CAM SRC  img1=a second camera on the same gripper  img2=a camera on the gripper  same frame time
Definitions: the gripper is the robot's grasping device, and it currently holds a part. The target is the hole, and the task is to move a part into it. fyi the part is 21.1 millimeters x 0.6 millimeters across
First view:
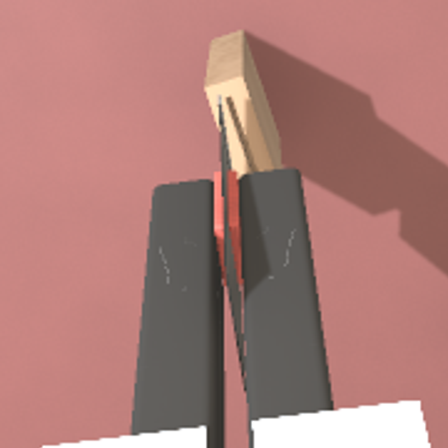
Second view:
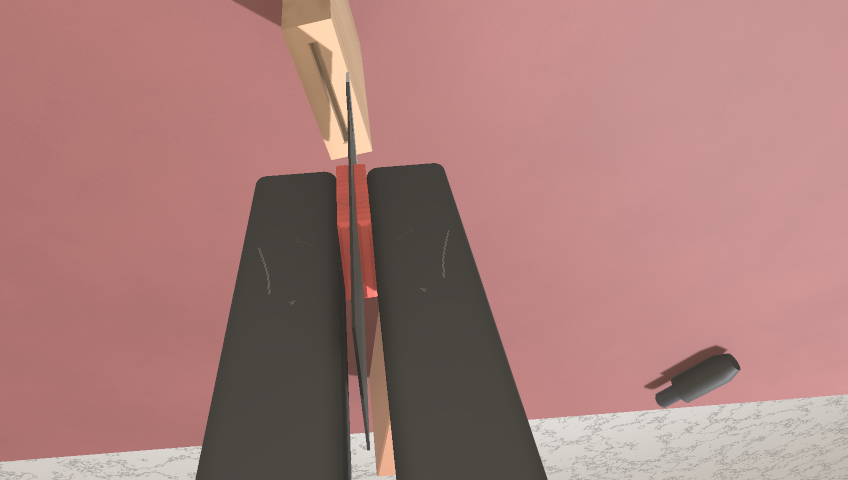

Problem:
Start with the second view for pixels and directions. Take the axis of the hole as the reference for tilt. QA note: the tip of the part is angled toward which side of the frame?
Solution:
Right
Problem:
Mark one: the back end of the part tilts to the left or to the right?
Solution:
left
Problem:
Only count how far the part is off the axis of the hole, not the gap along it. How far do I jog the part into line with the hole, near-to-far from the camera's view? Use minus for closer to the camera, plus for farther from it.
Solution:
-3.2 mm
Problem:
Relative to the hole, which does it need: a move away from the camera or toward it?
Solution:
toward
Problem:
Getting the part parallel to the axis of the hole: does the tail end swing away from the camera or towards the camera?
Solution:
Away
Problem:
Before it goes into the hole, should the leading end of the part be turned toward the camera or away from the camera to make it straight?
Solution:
toward
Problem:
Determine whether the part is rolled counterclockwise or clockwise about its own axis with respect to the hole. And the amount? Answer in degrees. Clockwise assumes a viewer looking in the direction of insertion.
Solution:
10.4 degrees clockwise
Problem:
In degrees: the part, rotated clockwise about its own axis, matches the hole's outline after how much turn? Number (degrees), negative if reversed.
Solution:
-10.4
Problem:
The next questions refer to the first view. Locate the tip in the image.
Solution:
(226, 141)
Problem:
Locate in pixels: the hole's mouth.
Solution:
(245, 145)
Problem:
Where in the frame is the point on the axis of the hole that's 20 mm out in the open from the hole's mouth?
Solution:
(244, 182)
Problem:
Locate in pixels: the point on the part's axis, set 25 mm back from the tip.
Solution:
(229, 209)
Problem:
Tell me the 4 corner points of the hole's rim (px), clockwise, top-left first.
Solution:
(226, 98), (231, 97), (263, 191), (258, 193)
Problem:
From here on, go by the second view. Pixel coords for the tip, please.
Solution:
(352, 127)
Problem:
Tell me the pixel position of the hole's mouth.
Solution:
(331, 96)
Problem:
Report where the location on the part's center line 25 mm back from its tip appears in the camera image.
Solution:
(355, 208)
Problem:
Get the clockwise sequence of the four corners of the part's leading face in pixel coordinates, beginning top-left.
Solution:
(345, 74), (349, 74), (358, 175), (355, 175)
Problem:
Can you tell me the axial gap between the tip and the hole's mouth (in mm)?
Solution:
5.2
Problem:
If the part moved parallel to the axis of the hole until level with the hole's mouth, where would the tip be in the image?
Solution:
(351, 110)
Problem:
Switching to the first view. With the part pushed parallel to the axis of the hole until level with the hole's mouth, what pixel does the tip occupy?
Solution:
(227, 132)
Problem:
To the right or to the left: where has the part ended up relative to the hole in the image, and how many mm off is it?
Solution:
To the left, 3.9 mm
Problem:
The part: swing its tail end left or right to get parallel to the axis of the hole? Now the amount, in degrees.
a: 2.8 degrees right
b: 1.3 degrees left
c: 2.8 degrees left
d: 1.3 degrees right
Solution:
c
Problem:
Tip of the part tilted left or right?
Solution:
Left
